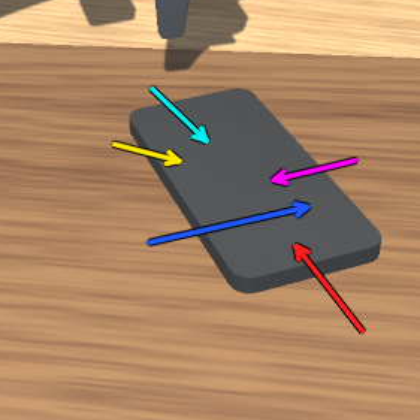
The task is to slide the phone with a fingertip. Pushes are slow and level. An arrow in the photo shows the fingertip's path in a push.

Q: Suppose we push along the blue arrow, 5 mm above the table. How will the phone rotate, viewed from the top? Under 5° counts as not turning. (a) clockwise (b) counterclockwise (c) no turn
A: b
